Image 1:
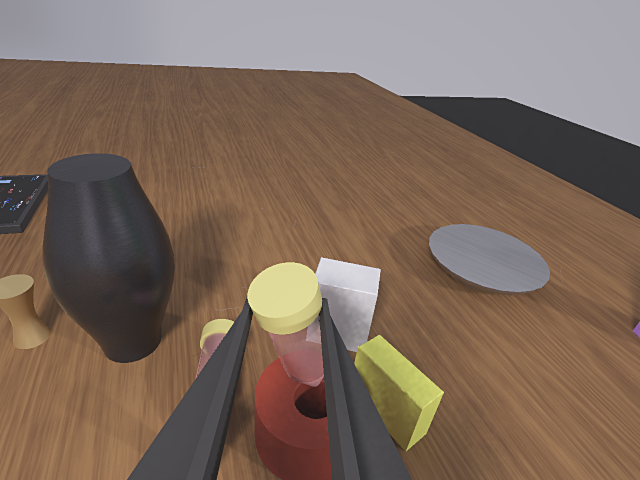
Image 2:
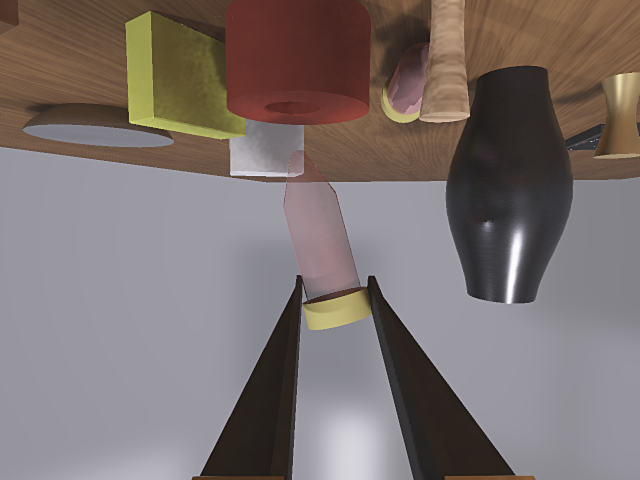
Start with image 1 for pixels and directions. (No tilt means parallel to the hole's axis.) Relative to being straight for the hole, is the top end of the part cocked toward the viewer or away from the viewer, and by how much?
Toward the viewer, 11°
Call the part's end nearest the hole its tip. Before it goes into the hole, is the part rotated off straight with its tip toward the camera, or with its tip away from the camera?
It's rotated with its tip away from the camera.
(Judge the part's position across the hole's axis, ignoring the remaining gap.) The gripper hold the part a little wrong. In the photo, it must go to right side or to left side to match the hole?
Right side
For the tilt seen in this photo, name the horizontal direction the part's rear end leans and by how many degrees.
Left, 14°
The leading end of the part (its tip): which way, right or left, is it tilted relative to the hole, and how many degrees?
Right, 14°
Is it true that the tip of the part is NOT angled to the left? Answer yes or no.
yes
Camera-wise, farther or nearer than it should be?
Nearer
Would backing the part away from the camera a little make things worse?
No
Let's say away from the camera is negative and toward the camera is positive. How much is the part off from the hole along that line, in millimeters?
+3.9 mm
